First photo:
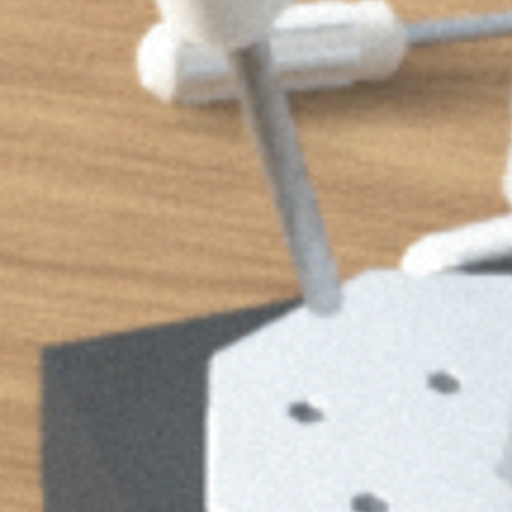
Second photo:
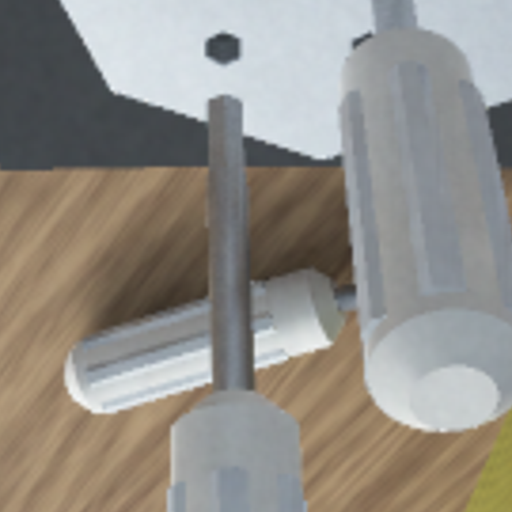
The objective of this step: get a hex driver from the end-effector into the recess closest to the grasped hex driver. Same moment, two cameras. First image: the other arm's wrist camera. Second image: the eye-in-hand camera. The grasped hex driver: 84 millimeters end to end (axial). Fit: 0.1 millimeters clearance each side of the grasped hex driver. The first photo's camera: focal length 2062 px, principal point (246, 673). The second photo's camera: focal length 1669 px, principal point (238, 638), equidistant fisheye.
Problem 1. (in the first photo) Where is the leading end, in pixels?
(328, 306)
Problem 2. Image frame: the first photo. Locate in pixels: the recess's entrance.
(306, 411)
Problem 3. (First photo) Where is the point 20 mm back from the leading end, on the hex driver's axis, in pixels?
(283, 164)
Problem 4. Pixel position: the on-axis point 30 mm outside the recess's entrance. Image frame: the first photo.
(329, 177)
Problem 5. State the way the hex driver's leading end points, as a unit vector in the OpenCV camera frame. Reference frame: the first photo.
[0.25, 0.57, 0.78]
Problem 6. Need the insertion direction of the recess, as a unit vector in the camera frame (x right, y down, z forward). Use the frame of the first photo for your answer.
[-0.06, 0.71, 0.70]
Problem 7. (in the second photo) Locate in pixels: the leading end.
(224, 103)
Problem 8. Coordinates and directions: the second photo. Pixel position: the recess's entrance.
(224, 48)
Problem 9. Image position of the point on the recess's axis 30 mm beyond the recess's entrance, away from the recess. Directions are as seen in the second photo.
(225, 199)
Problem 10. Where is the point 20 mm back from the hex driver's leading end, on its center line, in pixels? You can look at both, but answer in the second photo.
(229, 257)
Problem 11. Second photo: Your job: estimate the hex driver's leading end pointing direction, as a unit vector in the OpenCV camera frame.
[-0.03, -0.95, 0.31]
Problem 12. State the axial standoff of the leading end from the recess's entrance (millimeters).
13.9
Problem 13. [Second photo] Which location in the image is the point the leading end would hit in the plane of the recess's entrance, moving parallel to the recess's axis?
(223, 39)
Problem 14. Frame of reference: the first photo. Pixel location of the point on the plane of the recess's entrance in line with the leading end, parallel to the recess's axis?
(317, 409)
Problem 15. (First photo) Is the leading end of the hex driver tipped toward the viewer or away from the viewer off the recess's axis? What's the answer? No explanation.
Away
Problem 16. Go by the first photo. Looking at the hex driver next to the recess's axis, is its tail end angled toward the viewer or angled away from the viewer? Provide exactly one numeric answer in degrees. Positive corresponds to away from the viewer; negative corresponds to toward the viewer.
-11
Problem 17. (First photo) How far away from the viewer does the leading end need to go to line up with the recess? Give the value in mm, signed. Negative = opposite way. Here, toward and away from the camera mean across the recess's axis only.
-0.6
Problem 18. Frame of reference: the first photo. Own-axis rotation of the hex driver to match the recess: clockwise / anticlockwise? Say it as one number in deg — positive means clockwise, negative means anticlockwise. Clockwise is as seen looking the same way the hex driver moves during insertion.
0
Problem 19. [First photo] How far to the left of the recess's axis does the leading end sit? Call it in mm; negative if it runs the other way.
-1.2
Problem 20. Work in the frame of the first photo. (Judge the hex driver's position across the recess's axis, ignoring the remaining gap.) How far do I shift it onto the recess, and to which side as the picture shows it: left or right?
1.2 mm to the left
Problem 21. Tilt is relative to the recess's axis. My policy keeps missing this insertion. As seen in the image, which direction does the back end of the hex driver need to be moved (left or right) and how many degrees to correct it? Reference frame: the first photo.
Right, 17 degrees
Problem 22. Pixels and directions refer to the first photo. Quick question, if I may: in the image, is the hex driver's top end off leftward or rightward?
It is off 17° leftward.
